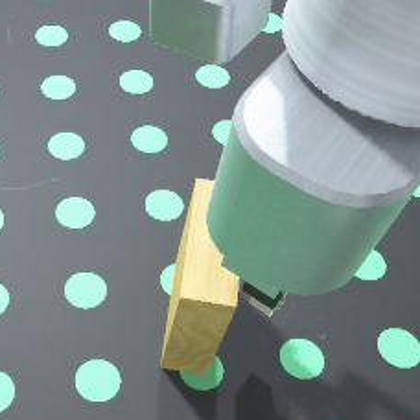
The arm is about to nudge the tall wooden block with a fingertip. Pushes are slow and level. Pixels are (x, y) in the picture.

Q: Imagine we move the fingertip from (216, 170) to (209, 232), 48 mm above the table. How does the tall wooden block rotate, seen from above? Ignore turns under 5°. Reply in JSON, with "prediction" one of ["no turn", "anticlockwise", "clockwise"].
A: {"prediction": "no turn"}
